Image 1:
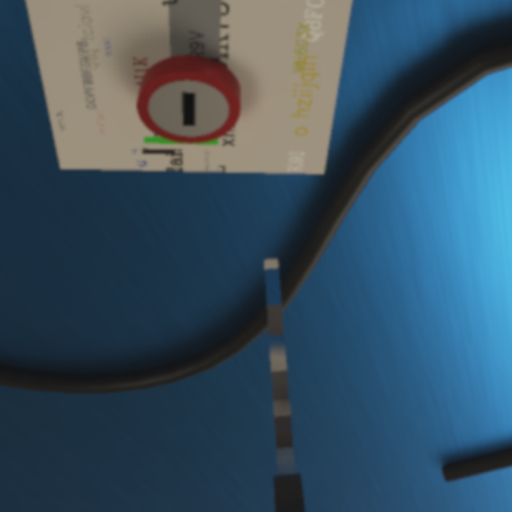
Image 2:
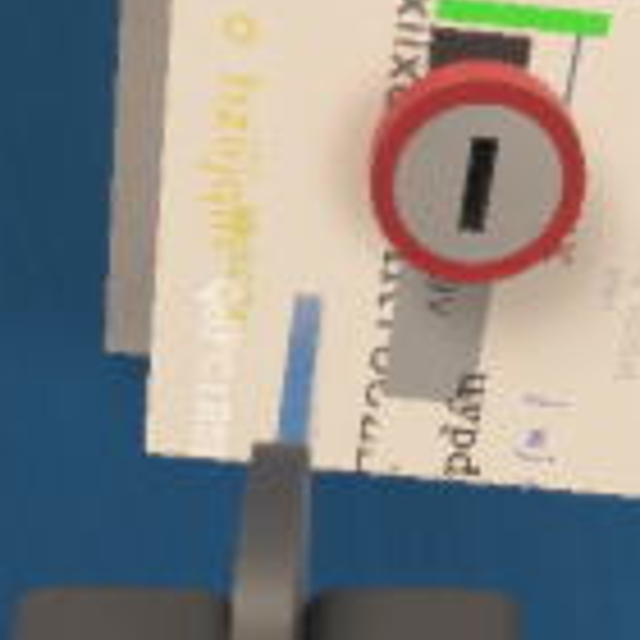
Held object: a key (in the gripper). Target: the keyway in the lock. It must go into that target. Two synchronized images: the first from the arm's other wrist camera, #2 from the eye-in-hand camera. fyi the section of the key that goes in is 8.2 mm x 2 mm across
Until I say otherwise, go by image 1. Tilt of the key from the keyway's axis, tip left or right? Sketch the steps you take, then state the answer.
Tip at [271, 264]
20 mm back along its center line: [281, 412]
If it were straight, that would be at [273, 412]
The difference has a component of 8.6 px right
At about 8.15 px/mm, that's 8.6 / 8.15 = 1.1 mm
Its tail end leans asin(1.1 / 20) = 3° that way, so its tip points left
Final answer: left
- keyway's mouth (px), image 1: [188, 109]
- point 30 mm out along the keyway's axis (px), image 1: [171, 261]
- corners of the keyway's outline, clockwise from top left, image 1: [181, 92], [195, 92], [195, 125], [182, 125]
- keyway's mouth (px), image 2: [477, 185]
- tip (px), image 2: [310, 327]
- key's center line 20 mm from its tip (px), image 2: [293, 473]
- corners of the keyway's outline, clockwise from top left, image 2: [472, 135], [499, 138], [483, 233], [457, 230]
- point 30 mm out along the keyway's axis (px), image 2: [505, 355]
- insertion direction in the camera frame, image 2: [0.00, -0.60, 0.80]
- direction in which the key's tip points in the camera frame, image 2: [0.05, -0.59, 0.80]
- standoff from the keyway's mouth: 29.8 mm
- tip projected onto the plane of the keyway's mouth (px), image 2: [311, 160]
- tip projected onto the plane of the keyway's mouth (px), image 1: [268, 114]
